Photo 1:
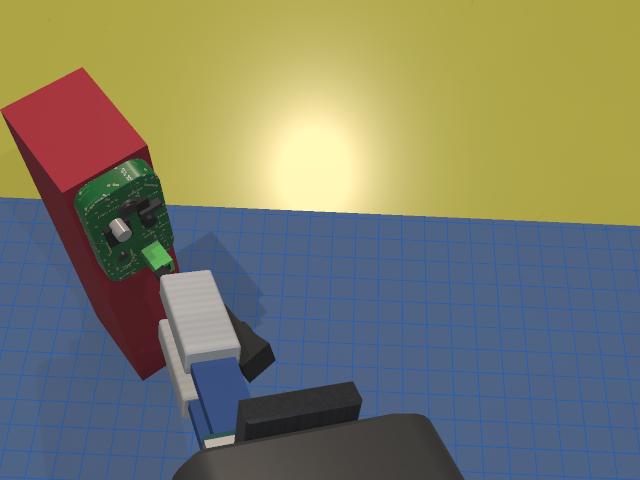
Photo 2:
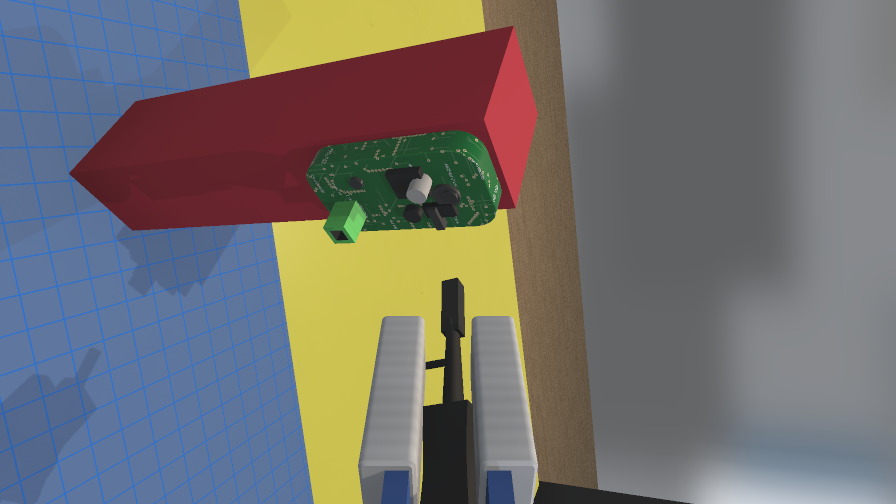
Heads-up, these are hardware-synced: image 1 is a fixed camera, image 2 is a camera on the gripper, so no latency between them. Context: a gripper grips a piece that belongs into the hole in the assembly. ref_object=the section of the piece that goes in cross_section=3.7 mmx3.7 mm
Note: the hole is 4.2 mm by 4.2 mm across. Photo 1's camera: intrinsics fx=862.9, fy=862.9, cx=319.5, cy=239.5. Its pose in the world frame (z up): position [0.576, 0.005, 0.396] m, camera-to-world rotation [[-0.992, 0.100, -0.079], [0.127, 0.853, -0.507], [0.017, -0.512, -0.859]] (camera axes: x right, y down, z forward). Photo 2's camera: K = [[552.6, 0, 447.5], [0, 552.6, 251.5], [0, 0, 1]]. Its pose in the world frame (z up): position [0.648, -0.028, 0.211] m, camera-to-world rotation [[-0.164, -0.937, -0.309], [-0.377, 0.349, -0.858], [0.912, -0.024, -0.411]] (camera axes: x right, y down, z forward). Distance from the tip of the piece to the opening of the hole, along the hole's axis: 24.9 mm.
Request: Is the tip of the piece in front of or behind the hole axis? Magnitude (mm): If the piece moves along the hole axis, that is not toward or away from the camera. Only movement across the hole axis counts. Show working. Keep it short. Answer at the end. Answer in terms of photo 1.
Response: Photo 1: tip at (159, 272), hole at (165, 269)
Photo 2: tip at (452, 283), hole at (339, 235)
Let g be the gap along the axis, d the offset away from photo 1's camera, and s the offset to the right in photo 1
s ≈ -2.1 mm
In photo 1 it looks -0.5 mm out along the axis: 0.88 g + 0.47 d = -0.5
In photo 2 it looks 26.0 mm across the axis (right is positive): -0.58 d + 0.81 s = 26.0
Solving: g = 24.9 mm, d = -47.8 mm
=> 47.8 mm in front

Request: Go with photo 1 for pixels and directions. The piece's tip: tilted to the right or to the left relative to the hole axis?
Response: Left

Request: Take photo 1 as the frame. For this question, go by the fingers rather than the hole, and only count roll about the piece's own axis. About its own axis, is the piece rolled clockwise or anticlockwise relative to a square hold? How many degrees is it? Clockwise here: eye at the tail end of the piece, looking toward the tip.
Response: 22° anticlockwise

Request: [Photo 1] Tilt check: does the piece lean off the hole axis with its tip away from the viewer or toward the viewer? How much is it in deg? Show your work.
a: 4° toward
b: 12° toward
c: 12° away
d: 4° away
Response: If it were straight, the piece would be seen about 62° from end-on
It's seen about 50° from end-on
Its tail end leans 62 - 50 = 12° toward the viewer, so its tip points away from the viewer
=> c
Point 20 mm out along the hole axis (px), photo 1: (195, 308)
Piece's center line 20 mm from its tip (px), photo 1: (198, 307)
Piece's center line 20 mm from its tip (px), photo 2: (453, 370)
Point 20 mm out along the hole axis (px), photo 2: (312, 292)
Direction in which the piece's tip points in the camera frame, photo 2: [0.00, -0.81, 0.59]
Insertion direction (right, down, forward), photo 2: [0.24, -0.78, 0.58]
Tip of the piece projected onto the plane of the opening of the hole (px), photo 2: (477, 199)
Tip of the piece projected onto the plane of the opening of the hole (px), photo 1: (117, 217)

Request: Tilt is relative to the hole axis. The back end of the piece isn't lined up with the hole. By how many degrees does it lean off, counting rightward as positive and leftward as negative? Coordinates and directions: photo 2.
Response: +14°

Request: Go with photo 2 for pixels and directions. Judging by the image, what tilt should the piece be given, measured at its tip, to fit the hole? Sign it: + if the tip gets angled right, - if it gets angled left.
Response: 14°
